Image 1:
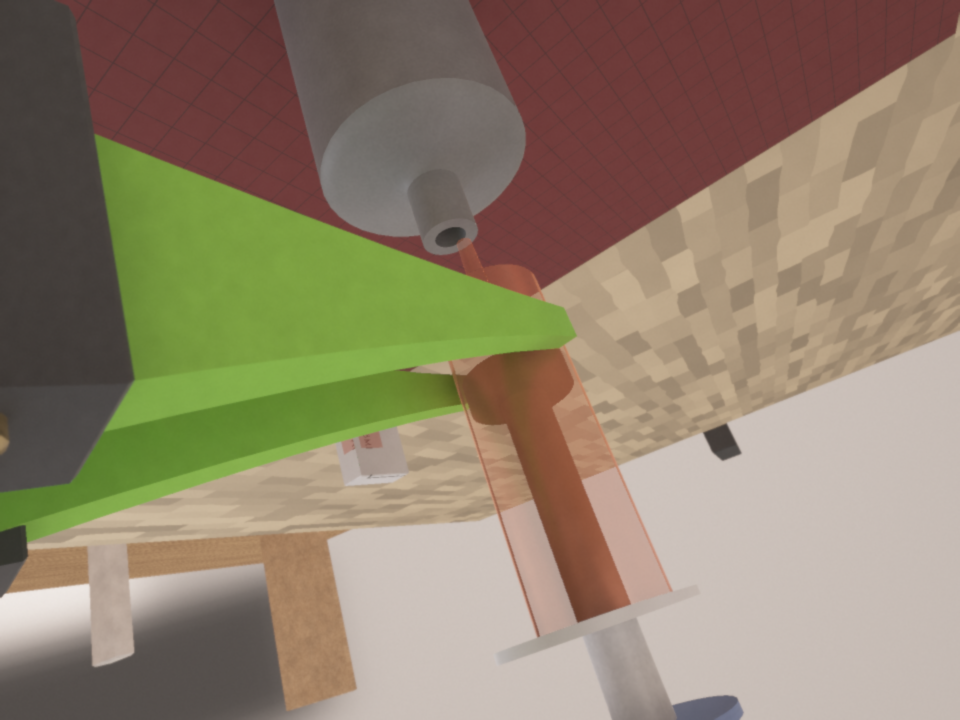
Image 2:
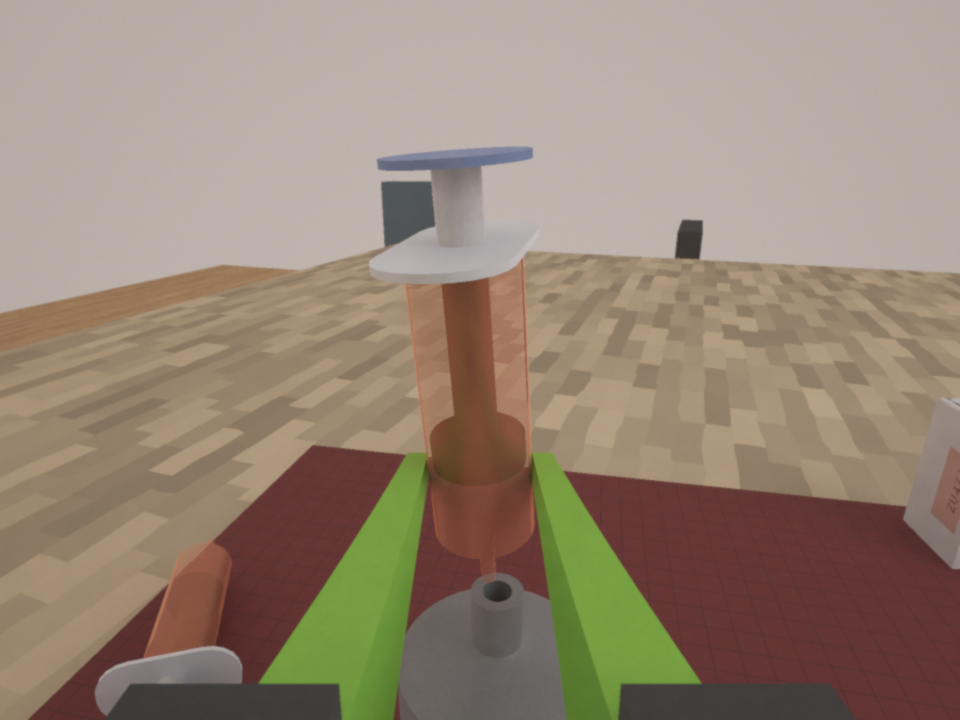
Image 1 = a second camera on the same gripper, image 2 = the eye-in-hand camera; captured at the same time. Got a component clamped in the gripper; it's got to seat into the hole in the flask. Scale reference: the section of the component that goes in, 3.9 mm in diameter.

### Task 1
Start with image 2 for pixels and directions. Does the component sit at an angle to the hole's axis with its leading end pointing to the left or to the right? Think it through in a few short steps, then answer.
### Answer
Leading end at [489, 578]
50 mm back along its center line: [473, 382]
If it were straight, that would be at [489, 376]
The difference has a component of 16.1 px to the left
At about 5.0 px/mm, that's 16.1 / 5.0 = 3.2 mm
Its tail end leans asin(3.2 / 50) = 4° that way, so its leading end points to the right
=> right
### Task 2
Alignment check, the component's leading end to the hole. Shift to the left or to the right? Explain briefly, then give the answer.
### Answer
Leading end at [489, 578], hole at [497, 591]
Gap along the axis ≈ 2.6 mm
Pushed straight in, it lands at [489, 587]
Its miss has a component of 8.3 px to the left
Scale that way ≈ 4.31 px/mm
Offset = 8.3 / 4.31 = 1.9 mm
=> right
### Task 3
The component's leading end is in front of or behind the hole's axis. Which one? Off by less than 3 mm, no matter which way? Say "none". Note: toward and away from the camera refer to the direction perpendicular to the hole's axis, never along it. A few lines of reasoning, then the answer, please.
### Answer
Image 2: leading end at [489, 578], hole at [497, 591]
Image 1: leading end at [463, 242], hole at [450, 237]
Let g be the gap along the axis, d the offset away from image 2's camera, and s the offset to the right in image 2
s ≈ -1.9 mm
In image 2 it looks 2.7 mm out along the axis: 0.75 g + 0.66 d + 0.01 s = 2.7
In image 1 it looks 2.2 mm across the axis (right is positive): 0.61 d - 0.79 s = 2.2
Solving: g = 2.6 mm, d = 1.1 mm
=> none
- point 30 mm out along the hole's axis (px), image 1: [493, 359]
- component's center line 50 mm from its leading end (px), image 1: [545, 457]
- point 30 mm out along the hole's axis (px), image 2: [498, 477]
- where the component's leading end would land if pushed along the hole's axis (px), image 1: [460, 233]
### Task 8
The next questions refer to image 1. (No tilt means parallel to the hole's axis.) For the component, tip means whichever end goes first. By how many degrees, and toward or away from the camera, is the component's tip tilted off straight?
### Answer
5 degrees, away from the camera.
